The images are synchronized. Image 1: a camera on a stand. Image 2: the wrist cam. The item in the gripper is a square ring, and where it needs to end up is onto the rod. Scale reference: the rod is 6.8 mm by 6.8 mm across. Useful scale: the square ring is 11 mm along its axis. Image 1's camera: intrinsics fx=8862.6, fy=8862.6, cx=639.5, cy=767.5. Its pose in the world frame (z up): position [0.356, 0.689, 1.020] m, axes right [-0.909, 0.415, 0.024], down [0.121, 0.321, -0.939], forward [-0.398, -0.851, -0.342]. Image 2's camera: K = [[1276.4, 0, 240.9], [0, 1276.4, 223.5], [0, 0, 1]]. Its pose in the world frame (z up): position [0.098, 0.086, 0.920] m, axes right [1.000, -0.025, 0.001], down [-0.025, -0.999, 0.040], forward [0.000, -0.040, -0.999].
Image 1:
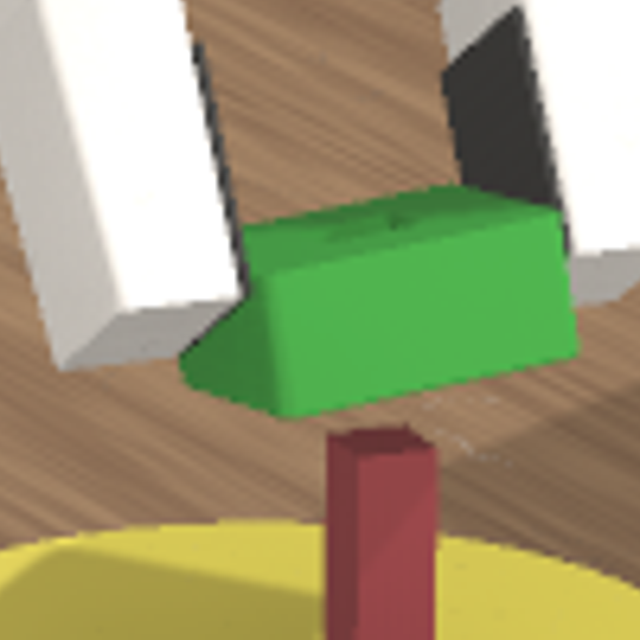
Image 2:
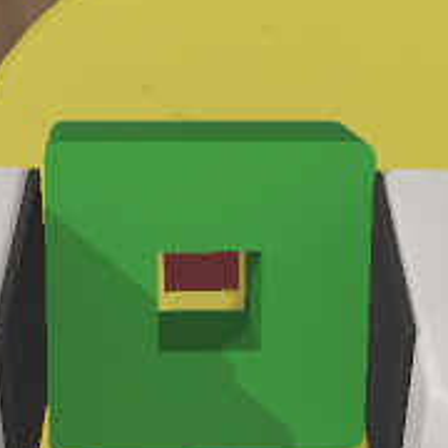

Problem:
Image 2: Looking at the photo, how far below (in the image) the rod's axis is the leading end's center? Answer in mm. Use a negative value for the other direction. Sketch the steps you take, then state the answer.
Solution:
Leading end at (198, 265), rod at (200, 253)
Gap along the axis ≈ 5.5 mm
Pushed straight on, it lands at (200, 260)
Its miss has a component of 7.1 px toward the bottom of the picture
Scale that way ≈ 11.05 px/mm
Offset = 7.1 / 11.05 = 0.6 mm
So: +0.6
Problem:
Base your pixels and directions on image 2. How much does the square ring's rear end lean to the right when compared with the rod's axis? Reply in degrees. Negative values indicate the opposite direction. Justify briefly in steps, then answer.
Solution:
Leading end at (198, 265)
10 mm back along its center line: (208, 297)
If it were straight, that would be at (194, 274)
The difference has a component of 13.8 px to the right
At about 12.77 px/mm, that's 13.8 / 12.77 = 1.1 mm
Its rear end leans asin(1.1 / 10) = 6° that way, so its leading end points to the left
So: +6
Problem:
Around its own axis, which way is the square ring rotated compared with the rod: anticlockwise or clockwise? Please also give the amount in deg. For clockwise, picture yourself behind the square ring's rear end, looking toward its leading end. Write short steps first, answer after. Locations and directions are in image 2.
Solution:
Across its leading end, its midline runs from (51, 266) to (342, 263)
Matched to the rod, that would run from (51, 271) to (342, 259)
So it's rolled about 2° clockwise
So: 2° clockwise
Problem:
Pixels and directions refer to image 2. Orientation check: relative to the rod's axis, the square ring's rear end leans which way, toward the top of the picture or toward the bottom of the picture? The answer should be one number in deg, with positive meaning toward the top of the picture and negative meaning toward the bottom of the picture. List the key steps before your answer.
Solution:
Leading end at (198, 265)
10 mm back along its center line: (208, 297)
If it were straight, that would be at (194, 274)
The difference has a component of 22.9 px toward the bottom of the picture
At about 12.74 px/mm, that's 22.9 / 12.74 = 1.8 mm
Its rear end leans asin(1.8 / 10) = 10° that way, so its leading end points toward the top of the picture
So: -10
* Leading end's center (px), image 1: (380, 371)
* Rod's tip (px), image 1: (382, 440)
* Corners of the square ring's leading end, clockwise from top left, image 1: (178, 385), (470, 322), (585, 357), (285, 422)
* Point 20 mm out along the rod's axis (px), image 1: (385, 196)
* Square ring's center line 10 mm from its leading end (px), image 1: (360, 247)
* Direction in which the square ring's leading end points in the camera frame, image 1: [0.15, 0.96, 0.22]
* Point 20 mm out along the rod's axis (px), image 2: (192, 270)
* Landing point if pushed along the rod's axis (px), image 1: (379, 438)
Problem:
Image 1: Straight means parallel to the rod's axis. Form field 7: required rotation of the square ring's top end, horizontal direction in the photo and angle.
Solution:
Right, 10°
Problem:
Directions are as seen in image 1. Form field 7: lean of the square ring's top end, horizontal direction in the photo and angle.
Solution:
Left, 10°
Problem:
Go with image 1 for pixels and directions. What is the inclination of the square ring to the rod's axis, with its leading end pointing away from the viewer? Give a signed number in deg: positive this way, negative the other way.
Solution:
-7
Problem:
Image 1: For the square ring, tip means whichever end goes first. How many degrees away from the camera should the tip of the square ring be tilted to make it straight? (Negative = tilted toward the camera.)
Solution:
7°
